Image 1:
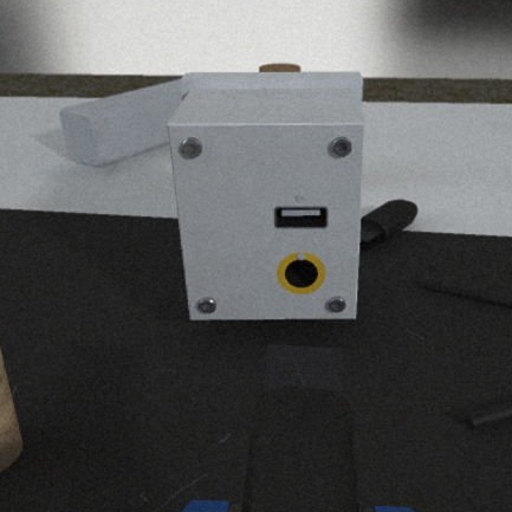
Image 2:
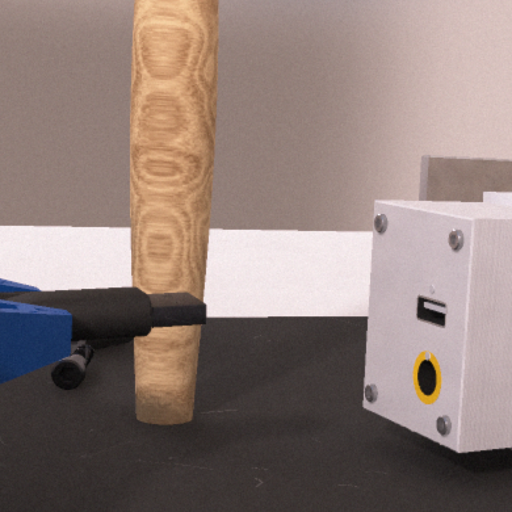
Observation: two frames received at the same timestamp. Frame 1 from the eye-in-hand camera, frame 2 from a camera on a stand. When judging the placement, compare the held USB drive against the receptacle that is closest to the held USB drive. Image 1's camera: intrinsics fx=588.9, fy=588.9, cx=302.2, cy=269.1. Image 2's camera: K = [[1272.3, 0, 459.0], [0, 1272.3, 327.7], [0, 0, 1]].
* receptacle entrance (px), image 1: (301,217)
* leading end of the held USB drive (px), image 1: (303,355)
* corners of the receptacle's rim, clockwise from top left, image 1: (275,208), (326,207), (326,226), (276,227)
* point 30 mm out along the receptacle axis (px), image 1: (301,277)
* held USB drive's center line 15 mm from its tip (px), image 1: (302,424)
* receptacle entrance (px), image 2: (431,311)
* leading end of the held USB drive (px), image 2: (197,307)
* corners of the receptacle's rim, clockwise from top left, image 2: (418,296), (446,304), (444,326), (417,317)
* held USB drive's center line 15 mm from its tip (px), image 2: (128,311)
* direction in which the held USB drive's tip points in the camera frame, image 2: [0.85, -0.07, 0.52]
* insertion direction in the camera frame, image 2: [0.84, -0.03, 0.55]
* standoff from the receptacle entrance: 59.8 mm
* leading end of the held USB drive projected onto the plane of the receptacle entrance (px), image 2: (432,301)
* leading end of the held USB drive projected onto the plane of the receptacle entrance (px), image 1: (301,208)
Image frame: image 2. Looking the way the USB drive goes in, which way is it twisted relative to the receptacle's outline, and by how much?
Clockwise, 4°
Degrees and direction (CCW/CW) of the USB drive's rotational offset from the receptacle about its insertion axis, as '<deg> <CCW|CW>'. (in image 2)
4 CW
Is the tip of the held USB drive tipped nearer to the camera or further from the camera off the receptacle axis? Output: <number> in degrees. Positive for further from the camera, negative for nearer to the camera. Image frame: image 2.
-2
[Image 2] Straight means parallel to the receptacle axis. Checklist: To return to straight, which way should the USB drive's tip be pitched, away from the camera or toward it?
The tip should be pitched 2° away from the camera.
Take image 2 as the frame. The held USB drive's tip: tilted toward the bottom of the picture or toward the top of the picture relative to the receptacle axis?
up
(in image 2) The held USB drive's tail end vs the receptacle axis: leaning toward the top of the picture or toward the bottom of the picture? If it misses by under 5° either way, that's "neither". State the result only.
neither
